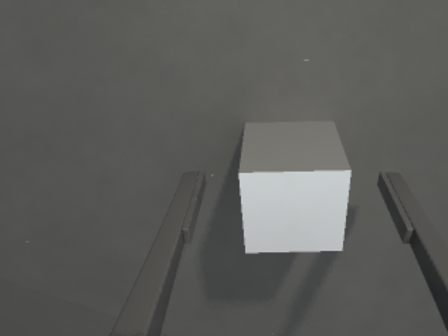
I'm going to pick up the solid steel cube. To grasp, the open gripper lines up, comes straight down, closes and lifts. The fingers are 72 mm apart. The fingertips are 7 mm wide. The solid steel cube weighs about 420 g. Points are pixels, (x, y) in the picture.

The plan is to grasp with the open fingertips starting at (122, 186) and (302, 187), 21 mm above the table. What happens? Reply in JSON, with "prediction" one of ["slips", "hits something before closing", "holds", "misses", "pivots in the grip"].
{"prediction": "hits something before closing"}
